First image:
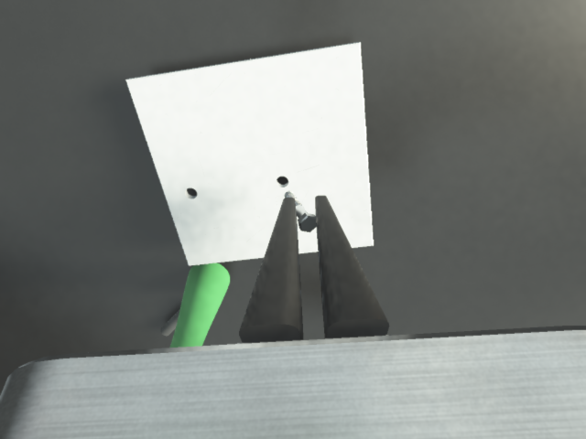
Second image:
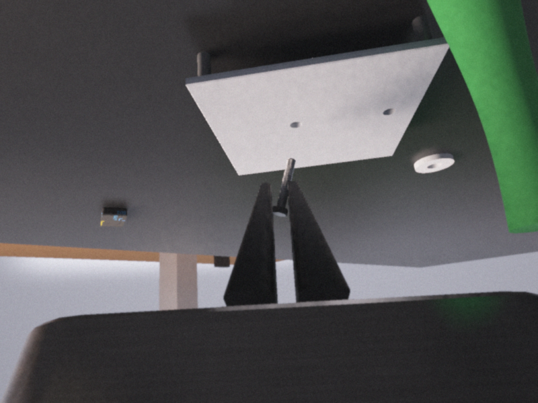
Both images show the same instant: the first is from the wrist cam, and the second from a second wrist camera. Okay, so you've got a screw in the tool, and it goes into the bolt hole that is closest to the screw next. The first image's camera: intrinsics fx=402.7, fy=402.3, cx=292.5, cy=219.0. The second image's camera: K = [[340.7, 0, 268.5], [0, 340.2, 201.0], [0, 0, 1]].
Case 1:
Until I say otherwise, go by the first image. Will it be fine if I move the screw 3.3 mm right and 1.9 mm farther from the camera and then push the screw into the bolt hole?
Not yet. That move goes the wrong way. Tilt the screw's back end 18° left and 3° farther from the camera, pivoting on its tip. Shift the screw 3.3 mm left and 1.9 mm farther from the camera. Then guide it straight in.
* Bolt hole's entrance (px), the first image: (282, 181)
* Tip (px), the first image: (288, 194)
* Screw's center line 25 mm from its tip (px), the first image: (308, 223)
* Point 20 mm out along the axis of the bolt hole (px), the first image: (279, 202)
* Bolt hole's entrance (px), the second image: (295, 124)
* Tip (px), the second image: (291, 159)
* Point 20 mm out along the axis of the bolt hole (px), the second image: (300, 165)
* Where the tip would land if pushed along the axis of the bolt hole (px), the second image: (288, 127)
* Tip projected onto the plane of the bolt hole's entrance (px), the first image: (290, 178)
